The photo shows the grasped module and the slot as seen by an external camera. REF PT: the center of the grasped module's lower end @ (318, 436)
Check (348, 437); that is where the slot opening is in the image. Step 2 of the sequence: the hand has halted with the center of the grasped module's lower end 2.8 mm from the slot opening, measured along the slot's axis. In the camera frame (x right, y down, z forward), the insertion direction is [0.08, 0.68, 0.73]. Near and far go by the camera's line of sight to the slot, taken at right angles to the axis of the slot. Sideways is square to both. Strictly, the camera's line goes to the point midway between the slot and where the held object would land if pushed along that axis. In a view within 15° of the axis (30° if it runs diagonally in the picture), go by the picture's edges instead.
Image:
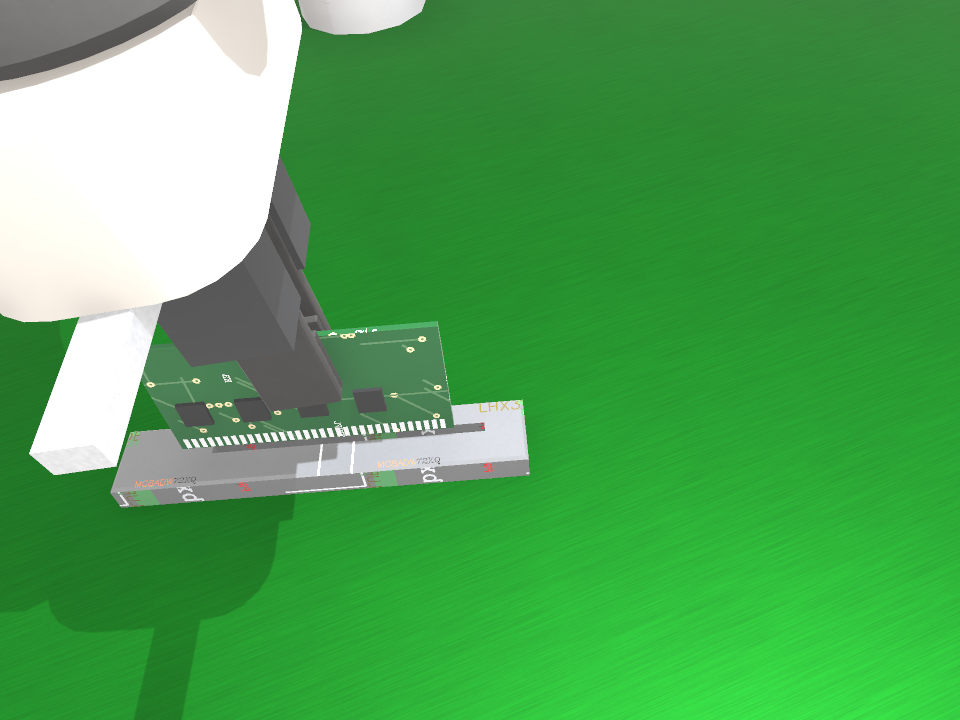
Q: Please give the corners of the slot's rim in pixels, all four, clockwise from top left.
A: (215, 444), (483, 422), (483, 431), (212, 453)

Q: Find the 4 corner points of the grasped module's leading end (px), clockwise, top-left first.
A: (189, 444), (448, 423), (449, 428), (188, 449)

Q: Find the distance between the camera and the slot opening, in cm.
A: 20.3 cm

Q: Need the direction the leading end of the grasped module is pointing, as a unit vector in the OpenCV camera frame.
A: [0.08, 0.67, 0.74]

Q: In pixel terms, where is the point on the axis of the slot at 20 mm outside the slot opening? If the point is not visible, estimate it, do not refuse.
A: (330, 386)

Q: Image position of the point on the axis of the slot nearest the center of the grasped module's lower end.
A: (345, 431)

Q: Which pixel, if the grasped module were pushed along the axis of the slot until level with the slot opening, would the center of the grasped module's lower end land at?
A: (320, 443)

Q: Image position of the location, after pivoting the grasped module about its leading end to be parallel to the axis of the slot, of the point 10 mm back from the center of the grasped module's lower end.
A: (308, 411)

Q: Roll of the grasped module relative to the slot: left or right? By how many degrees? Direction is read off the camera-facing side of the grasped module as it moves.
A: 0 degrees

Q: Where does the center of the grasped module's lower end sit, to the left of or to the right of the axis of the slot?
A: Left

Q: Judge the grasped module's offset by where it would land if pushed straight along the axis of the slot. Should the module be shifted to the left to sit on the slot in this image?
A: No
